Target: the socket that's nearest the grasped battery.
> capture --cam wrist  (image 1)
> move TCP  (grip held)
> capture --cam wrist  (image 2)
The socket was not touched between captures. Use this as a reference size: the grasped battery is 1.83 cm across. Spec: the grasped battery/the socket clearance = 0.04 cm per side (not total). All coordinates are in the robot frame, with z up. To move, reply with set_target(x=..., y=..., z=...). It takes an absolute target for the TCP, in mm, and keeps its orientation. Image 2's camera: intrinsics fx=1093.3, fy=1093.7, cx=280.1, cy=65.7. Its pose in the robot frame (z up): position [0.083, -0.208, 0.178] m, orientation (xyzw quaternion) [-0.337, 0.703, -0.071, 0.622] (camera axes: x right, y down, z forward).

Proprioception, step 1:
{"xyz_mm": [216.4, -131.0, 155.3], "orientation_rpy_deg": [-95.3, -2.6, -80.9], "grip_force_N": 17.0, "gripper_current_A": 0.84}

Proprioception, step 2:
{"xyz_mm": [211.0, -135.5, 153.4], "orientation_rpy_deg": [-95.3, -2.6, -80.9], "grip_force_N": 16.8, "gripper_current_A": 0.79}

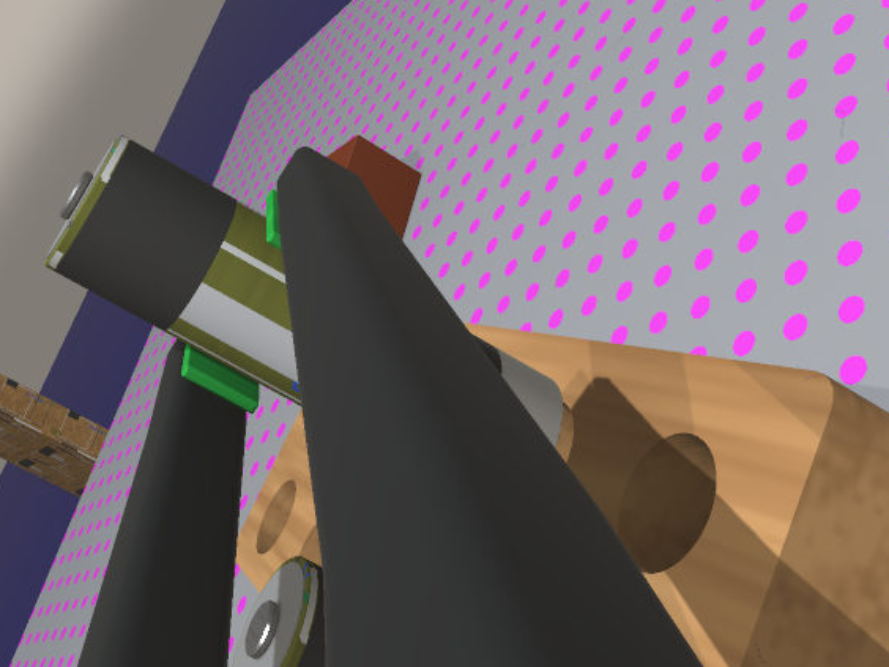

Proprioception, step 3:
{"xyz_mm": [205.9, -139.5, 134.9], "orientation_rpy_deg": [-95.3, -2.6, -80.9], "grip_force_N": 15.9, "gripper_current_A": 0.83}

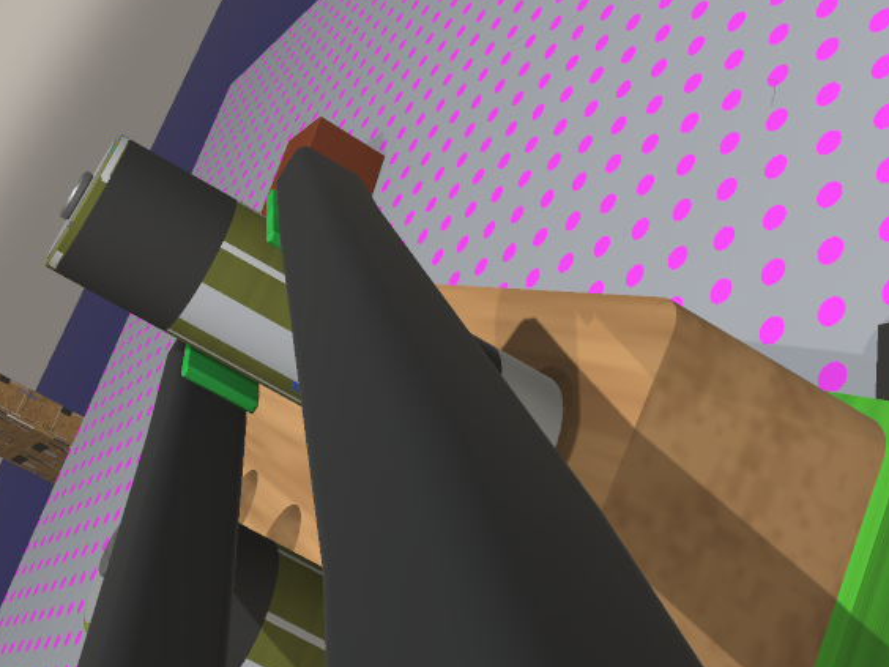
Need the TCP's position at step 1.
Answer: [216.4, -131.0, 155.3]
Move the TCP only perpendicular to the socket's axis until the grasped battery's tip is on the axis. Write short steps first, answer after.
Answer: Now at [205.9, -139.5, 134.9]
Move by [4.5, 0.6, -0.4]
x: 205.9 + 4.5 = 210.4
y: -139.5 + 0.6 = -138.9
z: 134.9 - 0.4 = 134.5
So: set_target(x=210.4, y=-138.9, z=134.5)
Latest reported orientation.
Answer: [-95.3, -2.6, -80.9]
